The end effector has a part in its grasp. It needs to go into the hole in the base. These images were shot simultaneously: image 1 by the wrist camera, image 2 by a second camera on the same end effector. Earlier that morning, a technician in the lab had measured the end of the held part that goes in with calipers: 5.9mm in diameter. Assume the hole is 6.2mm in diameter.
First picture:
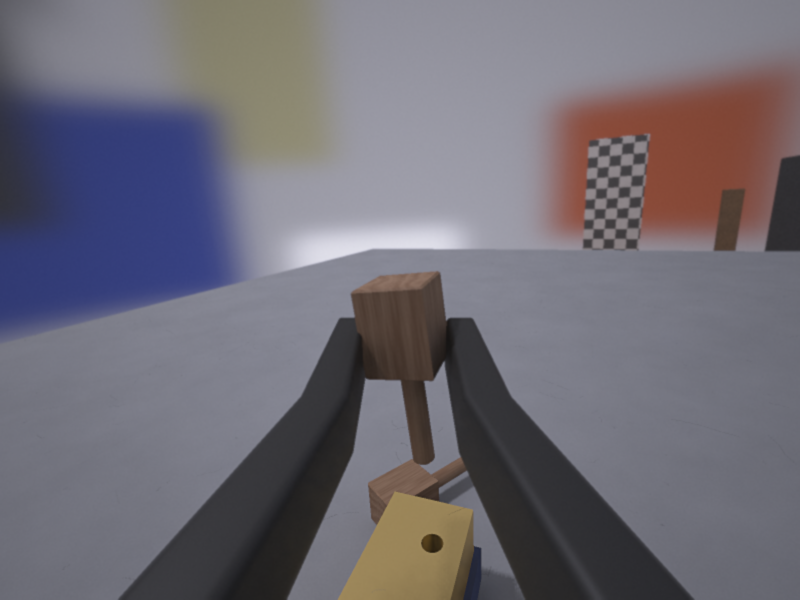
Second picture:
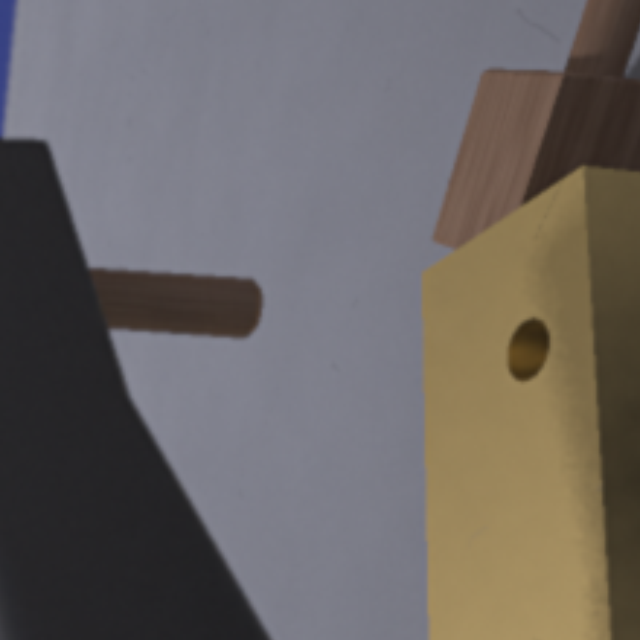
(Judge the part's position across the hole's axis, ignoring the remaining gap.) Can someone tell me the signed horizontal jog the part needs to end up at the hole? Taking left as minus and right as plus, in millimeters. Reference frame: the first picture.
+1 mm

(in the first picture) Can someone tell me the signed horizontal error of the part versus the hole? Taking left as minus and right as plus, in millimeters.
-1 mm

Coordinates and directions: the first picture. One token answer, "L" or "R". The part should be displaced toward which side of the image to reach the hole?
R

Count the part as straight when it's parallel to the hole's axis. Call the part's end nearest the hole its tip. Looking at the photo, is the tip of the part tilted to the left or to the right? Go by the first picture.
To the right.

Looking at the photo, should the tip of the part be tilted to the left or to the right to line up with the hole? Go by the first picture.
To the left.

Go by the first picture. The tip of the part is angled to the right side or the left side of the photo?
It is angled to the right side.

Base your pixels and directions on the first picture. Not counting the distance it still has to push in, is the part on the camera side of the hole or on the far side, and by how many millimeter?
On the far side, 2 mm.

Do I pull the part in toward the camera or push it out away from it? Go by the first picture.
Pull it in toward the camera, 2 mm.
